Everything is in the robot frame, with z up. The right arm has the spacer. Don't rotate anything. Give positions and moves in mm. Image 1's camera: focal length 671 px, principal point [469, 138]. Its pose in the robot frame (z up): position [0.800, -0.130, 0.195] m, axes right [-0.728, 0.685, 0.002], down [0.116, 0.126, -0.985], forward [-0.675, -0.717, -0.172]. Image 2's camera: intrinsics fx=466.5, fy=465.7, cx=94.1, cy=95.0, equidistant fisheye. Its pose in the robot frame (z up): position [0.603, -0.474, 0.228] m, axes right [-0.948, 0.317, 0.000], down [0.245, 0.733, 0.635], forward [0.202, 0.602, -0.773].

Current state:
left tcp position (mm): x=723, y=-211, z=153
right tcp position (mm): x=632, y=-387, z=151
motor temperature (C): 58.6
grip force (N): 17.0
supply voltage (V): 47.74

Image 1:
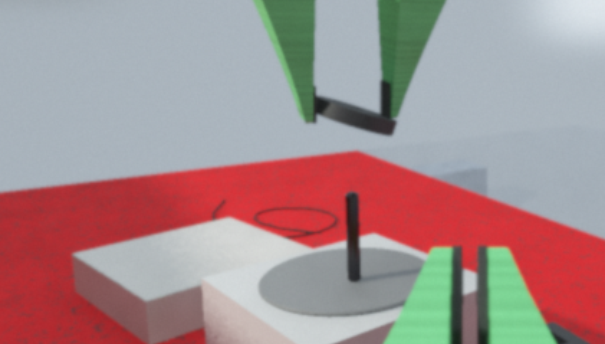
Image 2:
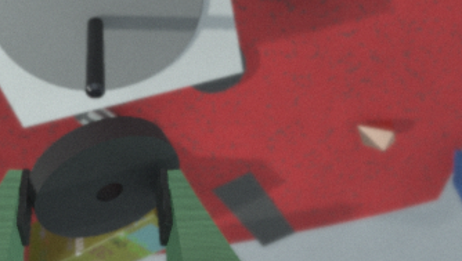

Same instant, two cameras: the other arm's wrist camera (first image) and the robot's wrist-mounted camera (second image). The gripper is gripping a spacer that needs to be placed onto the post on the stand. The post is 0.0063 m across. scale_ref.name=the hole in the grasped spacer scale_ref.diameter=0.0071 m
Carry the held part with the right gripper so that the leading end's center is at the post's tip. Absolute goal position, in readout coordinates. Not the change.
x=633, y=-387, z=119
